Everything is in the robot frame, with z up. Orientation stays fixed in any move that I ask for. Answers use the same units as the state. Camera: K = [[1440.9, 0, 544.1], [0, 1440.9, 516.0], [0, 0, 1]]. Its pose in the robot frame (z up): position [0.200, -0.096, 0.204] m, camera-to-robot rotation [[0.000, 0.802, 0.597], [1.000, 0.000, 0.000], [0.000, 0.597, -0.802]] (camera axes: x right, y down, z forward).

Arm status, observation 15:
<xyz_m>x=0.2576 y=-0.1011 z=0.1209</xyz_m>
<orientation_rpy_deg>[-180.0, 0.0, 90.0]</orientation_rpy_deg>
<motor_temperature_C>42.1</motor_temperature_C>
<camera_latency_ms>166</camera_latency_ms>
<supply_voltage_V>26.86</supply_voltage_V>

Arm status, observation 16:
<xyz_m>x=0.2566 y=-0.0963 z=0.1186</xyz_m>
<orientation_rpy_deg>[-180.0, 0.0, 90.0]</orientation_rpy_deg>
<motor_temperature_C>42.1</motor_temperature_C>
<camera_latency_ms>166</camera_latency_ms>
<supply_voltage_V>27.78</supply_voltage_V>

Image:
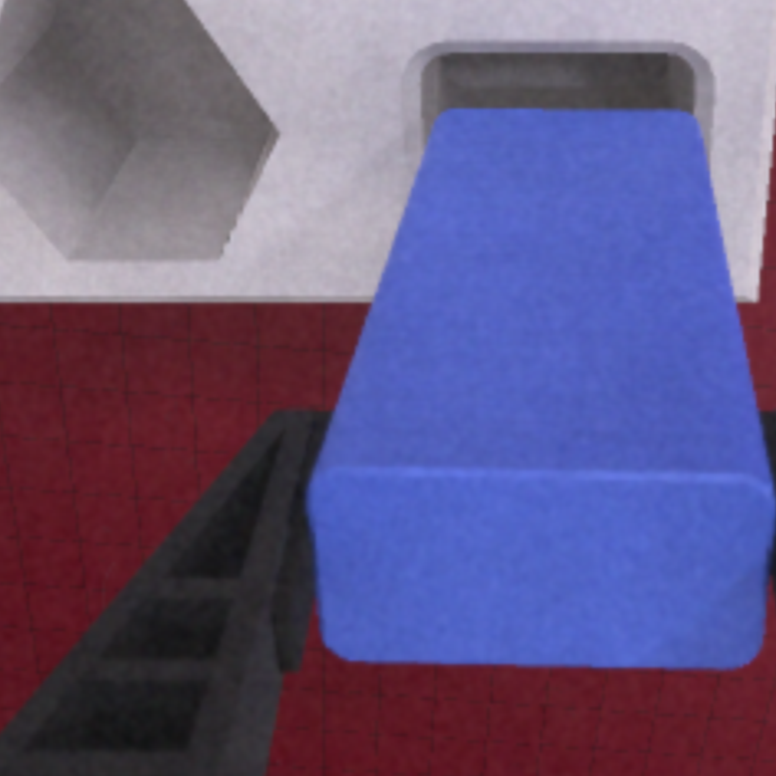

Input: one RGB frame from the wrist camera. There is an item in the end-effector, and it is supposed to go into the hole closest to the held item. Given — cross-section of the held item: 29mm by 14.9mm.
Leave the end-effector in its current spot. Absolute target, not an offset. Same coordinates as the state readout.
x=0.2566 y=-0.0963 z=0.1186

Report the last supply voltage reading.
27.78 V

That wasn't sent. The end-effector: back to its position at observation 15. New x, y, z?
x=0.2576 y=-0.1011 z=0.1209

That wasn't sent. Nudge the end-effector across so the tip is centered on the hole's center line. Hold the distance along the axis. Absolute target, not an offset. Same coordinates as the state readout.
x=0.2549 y=-0.0972 z=0.1186
